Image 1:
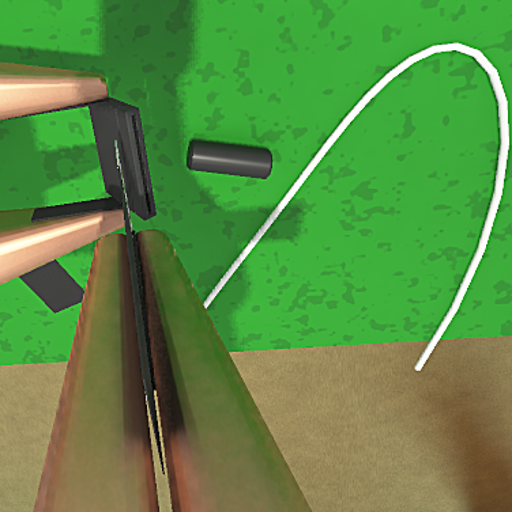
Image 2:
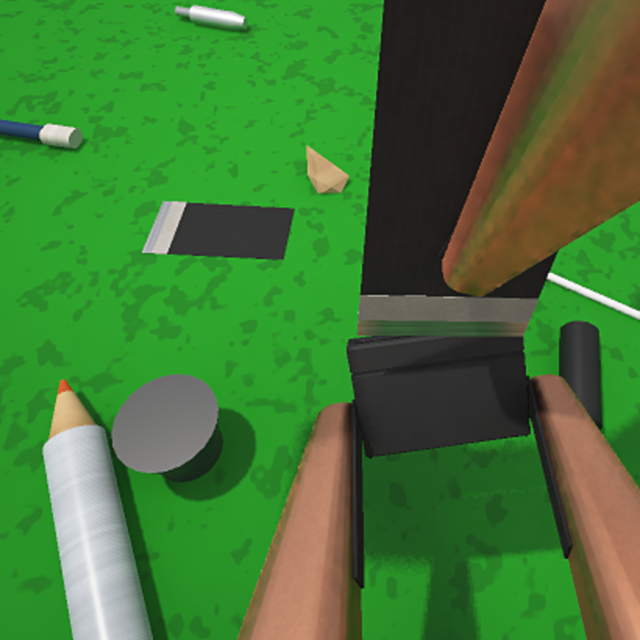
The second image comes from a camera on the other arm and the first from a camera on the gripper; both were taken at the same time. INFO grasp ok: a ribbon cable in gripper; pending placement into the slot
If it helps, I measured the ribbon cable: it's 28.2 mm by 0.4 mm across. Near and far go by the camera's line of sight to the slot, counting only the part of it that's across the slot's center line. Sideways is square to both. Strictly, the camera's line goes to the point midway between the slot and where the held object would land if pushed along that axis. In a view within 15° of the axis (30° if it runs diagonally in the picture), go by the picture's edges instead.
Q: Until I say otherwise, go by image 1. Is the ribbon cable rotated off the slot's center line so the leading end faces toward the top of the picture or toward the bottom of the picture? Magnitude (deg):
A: 29 deg up
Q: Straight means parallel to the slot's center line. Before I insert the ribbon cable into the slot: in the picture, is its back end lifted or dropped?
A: Dropped
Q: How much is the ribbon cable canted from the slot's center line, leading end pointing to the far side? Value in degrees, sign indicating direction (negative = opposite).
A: 9
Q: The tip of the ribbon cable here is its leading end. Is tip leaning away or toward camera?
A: away
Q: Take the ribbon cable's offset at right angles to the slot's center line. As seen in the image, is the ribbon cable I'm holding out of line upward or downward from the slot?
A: downward
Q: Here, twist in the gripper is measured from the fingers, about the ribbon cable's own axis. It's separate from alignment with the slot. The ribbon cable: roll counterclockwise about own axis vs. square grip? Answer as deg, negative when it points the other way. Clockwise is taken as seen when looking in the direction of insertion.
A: 2
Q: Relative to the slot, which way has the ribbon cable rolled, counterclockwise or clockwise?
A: Counterclockwise
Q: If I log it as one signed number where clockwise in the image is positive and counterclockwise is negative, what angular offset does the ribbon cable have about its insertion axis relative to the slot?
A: -2°
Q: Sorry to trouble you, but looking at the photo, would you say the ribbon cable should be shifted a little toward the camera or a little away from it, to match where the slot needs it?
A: away
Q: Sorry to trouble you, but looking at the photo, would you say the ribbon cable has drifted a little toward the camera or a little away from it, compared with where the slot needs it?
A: toward
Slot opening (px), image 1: (142, 166)
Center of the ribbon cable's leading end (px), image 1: (123, 185)
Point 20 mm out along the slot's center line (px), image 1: (188, 193)
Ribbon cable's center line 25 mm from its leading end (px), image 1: (133, 263)
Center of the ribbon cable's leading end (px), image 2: (442, 334)
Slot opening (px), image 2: (433, 331)
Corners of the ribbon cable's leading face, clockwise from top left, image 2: (361, 333), (518, 334), (518, 336), (361, 335)
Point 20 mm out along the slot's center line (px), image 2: (420, 226)
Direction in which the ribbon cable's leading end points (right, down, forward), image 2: [-0.15, 0.73, 0.67]
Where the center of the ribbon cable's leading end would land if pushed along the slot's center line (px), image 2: (444, 351)
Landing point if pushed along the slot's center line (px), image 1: (118, 181)
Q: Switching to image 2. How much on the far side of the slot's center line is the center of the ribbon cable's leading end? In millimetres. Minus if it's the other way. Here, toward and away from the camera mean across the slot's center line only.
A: -7.7
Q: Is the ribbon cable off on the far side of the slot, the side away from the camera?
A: No
